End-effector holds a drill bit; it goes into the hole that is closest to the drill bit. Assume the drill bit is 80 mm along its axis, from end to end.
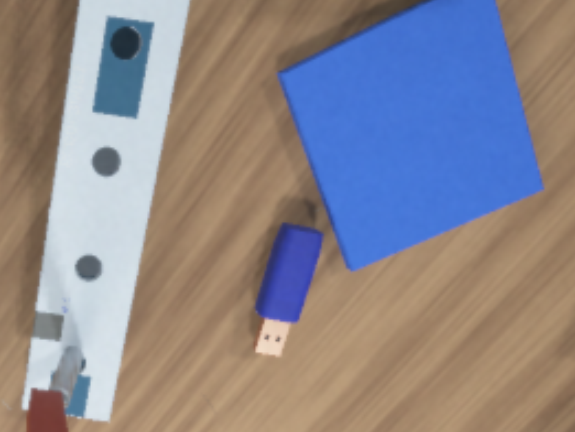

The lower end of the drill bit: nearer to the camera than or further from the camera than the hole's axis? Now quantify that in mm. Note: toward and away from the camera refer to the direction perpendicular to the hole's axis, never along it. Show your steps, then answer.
Leading end at (73, 355), hole at (72, 363)
Gap along the axis ≈ 1.5 mm
Pushed straight in, it lands at (73, 353)
Its miss has a component of 10.8 px nearer to the camera
Scale that way ≈ 3.12 px/mm
Offset = 10.8 / 3.12 = 3.5 mm
Final answer: Nearer, 3.5 mm
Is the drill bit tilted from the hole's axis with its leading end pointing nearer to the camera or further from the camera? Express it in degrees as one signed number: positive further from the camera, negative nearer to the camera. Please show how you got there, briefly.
Leading end at (73, 355)
30 mm back along its center line: (60, 390)
If it were straight, that would be at (71, 397)
The difference has a component of 6.1 px nearer to the camera
At about 3.52 px/mm, that's 6.1 / 3.52 = 1.7 mm
Its rear end leans asin(1.7 / 30) = 3° that way, so its leading end points further from the camera
Final answer: 3
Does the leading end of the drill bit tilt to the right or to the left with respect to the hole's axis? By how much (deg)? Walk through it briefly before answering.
Leading end at (73, 355)
30 mm back along its center line: (60, 390)
If it were straight, that would be at (71, 397)
The difference has a component of 11.4 px to the left
At about 3.87 px/mm, that's 11.4 / 3.87 = 2.9 mm
Its rear end leans asin(2.9 / 30) = 6° that way, so its leading end points to the right
Final answer: Right, 6°
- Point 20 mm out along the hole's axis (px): (72, 391)
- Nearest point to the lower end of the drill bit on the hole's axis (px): (72, 365)
